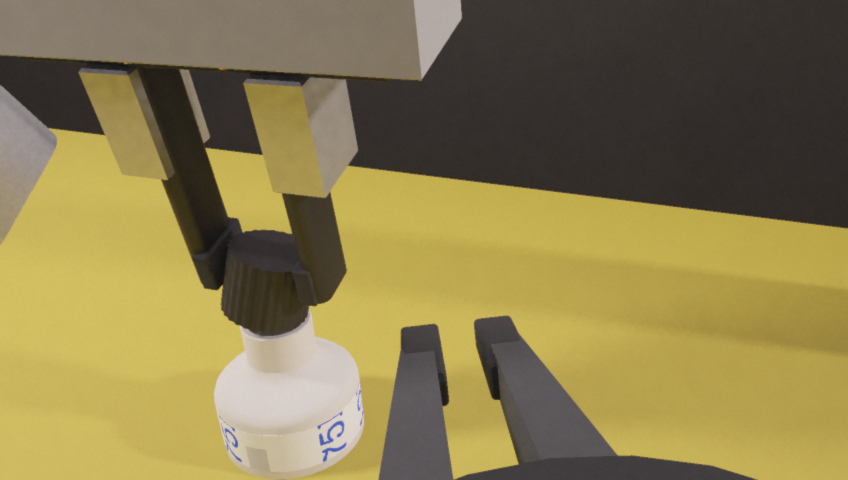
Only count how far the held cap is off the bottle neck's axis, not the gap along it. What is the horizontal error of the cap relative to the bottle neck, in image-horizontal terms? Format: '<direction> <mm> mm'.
left 4 mm
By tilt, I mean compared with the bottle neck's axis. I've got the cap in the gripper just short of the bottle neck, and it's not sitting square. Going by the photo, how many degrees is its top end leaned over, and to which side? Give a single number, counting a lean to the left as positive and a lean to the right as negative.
-15.6°
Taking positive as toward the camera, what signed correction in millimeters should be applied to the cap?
+2 mm
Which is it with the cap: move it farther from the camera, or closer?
Move it closer to the camera, 2 mm.
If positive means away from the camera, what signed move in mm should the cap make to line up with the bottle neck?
-2 mm
